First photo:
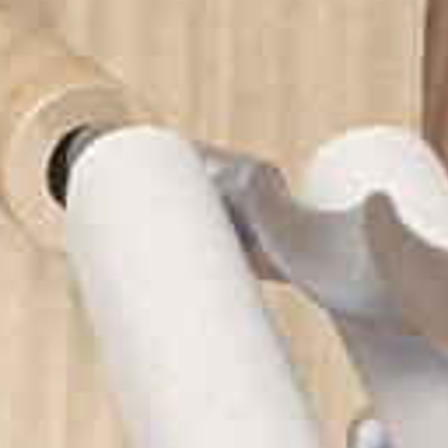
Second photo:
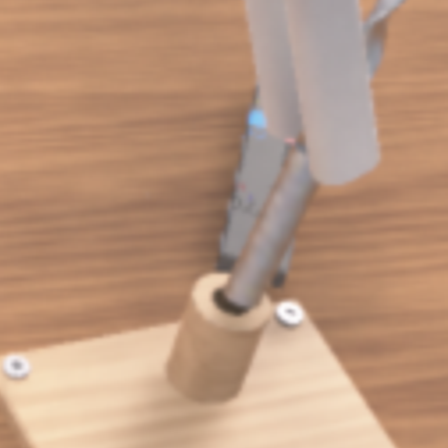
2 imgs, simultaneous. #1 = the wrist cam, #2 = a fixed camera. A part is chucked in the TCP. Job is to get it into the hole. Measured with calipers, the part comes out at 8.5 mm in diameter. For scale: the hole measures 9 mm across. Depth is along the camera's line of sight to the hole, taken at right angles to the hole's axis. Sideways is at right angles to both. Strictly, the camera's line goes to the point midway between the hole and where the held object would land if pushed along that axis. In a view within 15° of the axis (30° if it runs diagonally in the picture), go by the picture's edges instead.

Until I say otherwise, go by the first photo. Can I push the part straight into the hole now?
Not yet. Tilt the part's tail end 6 degrees toward the bottom of the picture and 18 degrees to the far side, pivoting on its leading end. Shift the part 1 mm toward the bottom of the picture. Then slide it straight in.

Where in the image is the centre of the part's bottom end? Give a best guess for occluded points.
(109, 166)

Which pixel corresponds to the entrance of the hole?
(90, 170)

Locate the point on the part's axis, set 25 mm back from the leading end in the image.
(191, 194)

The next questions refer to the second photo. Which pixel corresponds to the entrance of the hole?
(232, 300)

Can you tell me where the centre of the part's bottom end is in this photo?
(240, 300)

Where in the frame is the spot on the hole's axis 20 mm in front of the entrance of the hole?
(257, 232)

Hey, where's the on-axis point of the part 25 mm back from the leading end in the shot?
(289, 200)

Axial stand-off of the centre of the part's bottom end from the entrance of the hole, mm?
1 mm

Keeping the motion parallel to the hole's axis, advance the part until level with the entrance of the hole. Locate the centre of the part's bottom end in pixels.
(238, 304)

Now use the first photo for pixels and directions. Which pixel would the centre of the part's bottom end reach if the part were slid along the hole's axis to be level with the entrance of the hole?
(103, 161)

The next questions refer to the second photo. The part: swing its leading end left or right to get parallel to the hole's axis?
Right

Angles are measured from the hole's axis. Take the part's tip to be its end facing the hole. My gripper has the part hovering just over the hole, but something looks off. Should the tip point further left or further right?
Further right.

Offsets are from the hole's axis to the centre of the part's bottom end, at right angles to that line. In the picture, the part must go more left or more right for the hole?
More left

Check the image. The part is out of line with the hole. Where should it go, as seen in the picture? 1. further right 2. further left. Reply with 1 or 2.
2
